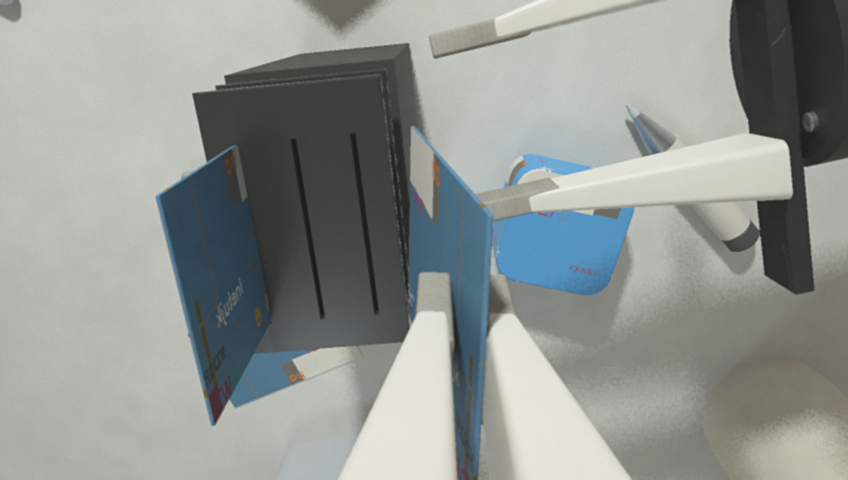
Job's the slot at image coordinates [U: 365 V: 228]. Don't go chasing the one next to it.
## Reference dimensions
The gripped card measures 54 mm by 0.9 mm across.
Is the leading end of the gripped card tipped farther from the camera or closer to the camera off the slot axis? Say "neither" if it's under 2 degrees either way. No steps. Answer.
Farther

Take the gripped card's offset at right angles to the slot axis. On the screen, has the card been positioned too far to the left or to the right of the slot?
It has been positioned too far to the right.

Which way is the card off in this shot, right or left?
It's off to the right.
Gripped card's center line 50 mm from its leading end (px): [441, 291]
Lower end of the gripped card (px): [411, 222]

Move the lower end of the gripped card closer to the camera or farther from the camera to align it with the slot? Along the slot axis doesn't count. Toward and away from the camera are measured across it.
Farther

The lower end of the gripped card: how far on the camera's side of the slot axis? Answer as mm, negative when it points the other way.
5.3
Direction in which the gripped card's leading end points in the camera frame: [-0.15, -0.31, 0.94]
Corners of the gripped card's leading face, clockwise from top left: [410, 131], [414, 131], [411, 305], [408, 305]
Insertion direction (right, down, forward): [0.02, -0.33, 0.94]

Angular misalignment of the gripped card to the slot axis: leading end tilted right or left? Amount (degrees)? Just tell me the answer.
Left, 9 degrees

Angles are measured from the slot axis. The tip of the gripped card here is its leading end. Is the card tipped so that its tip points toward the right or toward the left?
Its tip points toward the left.

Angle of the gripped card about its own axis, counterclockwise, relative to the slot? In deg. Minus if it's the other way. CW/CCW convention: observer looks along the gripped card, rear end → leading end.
-7

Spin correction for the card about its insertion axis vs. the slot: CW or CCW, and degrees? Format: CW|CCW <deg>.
CCW 7
